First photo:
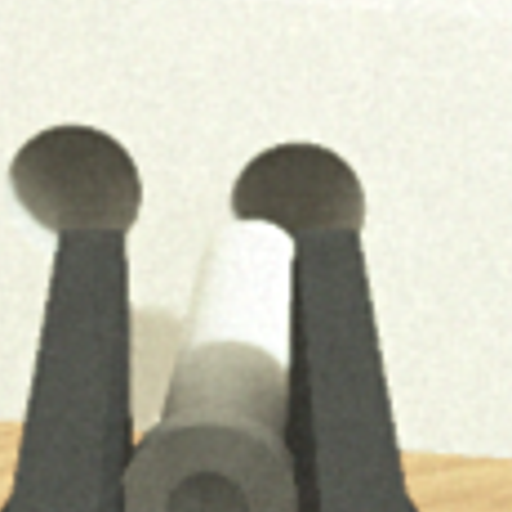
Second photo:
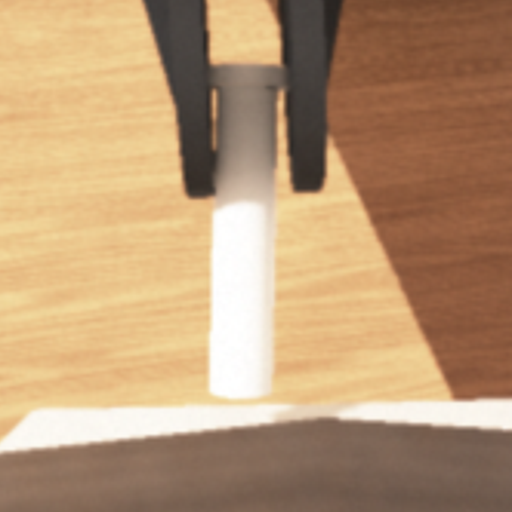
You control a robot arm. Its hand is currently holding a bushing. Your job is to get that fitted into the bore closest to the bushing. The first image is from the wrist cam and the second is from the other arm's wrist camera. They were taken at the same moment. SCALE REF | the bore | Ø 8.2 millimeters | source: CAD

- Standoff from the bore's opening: 4.6 mm
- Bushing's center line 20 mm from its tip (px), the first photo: (227, 404)
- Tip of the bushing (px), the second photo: (241, 391)
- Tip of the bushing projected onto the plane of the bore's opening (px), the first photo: (250, 250)
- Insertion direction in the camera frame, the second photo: [0.04, 0.99, 0.11]

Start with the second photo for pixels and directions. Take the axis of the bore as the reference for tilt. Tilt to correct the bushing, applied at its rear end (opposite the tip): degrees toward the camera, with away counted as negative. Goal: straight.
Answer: 3°

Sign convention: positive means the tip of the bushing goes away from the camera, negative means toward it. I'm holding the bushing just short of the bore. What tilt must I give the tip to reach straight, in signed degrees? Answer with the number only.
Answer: 3
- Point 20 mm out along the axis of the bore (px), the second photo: (206, 243)
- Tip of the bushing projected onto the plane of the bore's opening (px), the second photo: (243, 435)
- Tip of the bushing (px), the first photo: (250, 272)
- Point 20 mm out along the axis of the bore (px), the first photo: (305, 309)
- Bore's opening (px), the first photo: (297, 209)

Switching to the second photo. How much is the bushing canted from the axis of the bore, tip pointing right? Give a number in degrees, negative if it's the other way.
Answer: -4

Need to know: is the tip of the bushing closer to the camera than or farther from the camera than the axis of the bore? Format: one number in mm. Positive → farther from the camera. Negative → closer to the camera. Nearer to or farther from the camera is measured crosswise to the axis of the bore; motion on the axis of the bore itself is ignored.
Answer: 2.5

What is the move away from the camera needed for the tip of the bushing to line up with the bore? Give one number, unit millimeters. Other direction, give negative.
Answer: -2.5
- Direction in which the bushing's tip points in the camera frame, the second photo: [-0.02, 1.00, 0.06]
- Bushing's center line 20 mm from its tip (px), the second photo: (245, 193)

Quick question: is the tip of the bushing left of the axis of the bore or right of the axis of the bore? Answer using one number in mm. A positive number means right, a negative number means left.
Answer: 2.8

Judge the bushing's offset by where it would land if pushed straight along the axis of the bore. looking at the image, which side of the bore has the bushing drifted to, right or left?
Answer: right
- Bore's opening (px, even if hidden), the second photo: (215, 444)
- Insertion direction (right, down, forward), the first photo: [0.02, -0.34, 0.94]

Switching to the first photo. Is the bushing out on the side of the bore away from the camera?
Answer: Yes

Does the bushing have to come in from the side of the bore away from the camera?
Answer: Yes

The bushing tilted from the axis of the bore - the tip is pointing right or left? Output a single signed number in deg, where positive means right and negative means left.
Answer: 4

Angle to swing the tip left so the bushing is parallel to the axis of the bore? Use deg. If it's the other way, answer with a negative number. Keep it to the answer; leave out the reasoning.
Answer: 4
